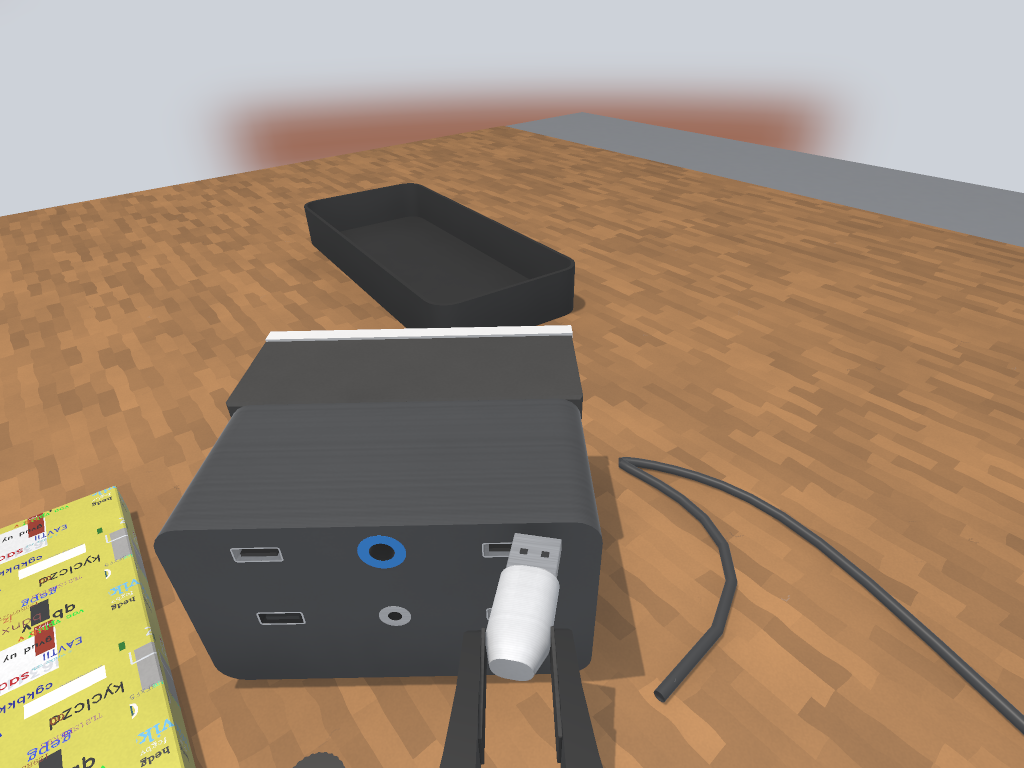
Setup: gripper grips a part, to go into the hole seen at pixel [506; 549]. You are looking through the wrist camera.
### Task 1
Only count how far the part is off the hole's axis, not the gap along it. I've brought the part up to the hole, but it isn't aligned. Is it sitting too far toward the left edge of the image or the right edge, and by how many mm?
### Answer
The right edge, 8.1 mm
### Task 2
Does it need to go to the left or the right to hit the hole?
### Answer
left
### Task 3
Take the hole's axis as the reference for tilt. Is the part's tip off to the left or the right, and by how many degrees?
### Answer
The right, 11.7°
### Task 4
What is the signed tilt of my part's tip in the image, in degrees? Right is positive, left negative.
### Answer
11.7°
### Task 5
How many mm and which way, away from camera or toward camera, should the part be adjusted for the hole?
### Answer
5.8 mm away from the camera.
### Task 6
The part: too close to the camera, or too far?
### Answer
Too close
